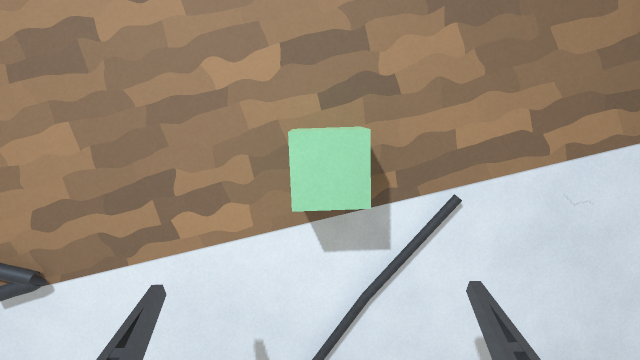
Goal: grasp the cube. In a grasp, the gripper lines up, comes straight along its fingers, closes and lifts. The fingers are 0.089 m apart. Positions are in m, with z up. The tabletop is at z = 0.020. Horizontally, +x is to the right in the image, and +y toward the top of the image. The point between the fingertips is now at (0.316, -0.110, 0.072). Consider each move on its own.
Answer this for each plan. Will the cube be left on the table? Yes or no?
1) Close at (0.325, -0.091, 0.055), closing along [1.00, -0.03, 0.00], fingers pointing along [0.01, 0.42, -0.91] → Yes
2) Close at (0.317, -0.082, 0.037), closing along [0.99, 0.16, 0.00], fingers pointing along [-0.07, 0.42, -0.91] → No
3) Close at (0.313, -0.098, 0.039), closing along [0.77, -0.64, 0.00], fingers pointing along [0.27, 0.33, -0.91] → Yes
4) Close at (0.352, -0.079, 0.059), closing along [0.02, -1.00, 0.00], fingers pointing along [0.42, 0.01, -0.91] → Yes
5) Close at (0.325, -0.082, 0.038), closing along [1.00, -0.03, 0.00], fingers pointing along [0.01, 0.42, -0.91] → No
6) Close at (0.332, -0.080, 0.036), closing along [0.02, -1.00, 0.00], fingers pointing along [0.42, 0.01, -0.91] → No
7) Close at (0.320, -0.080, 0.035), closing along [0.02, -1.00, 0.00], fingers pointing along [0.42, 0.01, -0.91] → No
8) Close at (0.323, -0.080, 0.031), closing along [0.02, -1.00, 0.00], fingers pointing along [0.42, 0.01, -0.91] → No
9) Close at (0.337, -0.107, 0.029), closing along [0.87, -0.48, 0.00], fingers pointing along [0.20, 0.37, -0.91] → Yes
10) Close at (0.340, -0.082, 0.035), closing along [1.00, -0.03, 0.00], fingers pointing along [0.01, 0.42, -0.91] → No
